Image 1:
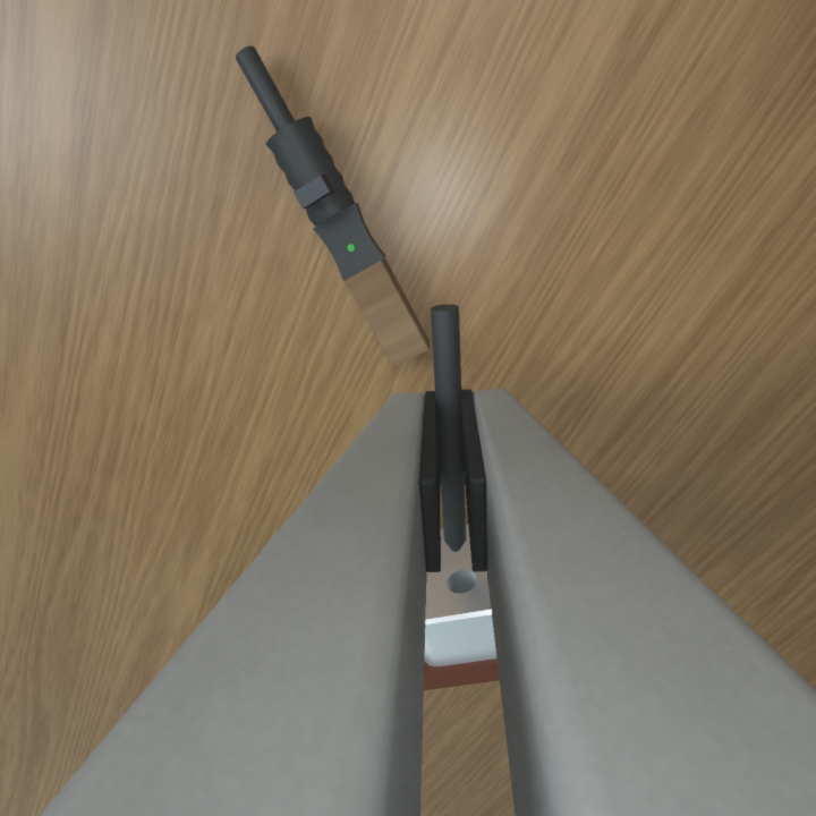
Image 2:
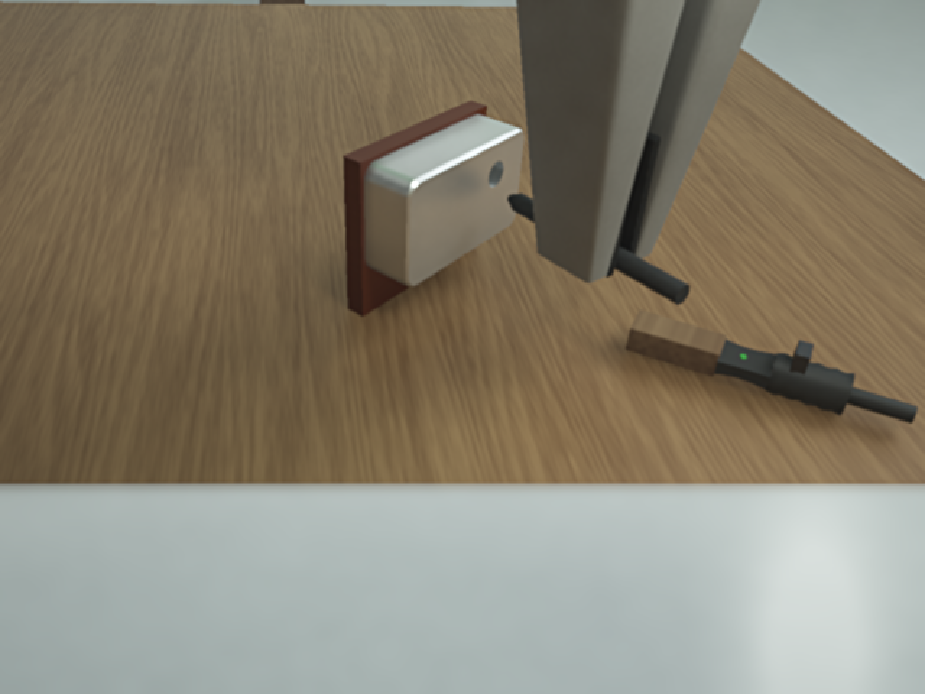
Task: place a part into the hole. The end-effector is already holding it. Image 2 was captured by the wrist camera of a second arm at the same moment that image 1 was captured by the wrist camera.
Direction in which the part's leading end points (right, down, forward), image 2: [-0.66, -0.49, 0.57]
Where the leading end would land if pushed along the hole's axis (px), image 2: (494, 191)
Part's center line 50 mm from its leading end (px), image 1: (445, 335)
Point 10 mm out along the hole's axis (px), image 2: (528, 186)
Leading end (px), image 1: (455, 548)
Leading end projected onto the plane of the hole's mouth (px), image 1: (460, 565)
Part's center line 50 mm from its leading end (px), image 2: (664, 284)
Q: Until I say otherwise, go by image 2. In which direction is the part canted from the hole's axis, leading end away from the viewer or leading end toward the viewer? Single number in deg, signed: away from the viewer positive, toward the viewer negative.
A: +10
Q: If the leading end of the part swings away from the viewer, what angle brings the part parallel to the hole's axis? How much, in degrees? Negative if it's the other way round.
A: -10
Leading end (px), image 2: (510, 197)
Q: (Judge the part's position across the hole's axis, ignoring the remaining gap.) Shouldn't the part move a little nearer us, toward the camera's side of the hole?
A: Yes
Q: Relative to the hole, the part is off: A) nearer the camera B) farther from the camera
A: B
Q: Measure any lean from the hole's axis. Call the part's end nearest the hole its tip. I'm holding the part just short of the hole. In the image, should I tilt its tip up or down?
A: Down
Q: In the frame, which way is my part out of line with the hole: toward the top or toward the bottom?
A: bottom
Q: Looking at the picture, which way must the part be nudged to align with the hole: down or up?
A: Up
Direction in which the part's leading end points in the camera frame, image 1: [0.08, 0.90, 0.42]
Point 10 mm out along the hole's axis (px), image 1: (450, 547)
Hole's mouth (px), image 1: (461, 581)
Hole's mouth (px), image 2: (495, 174)
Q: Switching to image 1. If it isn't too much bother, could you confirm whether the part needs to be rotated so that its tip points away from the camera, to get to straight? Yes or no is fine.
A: No
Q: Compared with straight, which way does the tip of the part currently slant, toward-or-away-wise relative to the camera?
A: Away from the camera
